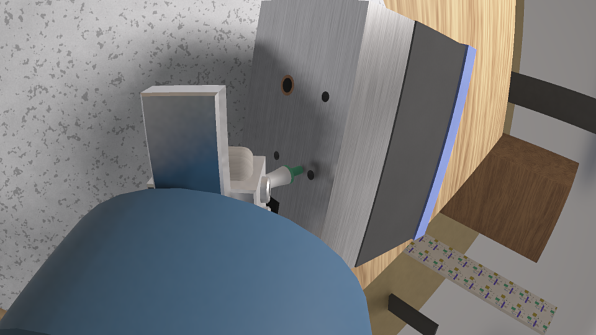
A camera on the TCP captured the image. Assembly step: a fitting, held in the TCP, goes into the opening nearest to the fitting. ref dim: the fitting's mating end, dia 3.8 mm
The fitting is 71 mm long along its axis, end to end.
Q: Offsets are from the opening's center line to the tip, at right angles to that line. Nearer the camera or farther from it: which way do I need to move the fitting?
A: Nearer the camera.
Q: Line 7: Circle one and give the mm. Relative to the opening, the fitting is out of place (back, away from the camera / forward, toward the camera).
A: Back, away from the camera, 5 mm
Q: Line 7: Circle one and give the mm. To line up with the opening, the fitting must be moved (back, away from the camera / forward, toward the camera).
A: Forward, toward the camera, 5 mm
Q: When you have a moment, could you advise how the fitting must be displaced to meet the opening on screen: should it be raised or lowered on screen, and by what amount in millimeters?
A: Lowered, 3 mm
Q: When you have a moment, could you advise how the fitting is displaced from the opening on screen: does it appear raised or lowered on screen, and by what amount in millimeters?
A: Raised, 3 mm
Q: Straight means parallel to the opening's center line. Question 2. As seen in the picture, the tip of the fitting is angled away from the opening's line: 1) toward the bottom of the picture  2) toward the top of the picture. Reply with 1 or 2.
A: 2
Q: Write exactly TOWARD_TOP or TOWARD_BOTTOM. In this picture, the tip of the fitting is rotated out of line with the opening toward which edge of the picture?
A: TOWARD_TOP
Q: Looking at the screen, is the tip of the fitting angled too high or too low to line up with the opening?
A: Too high
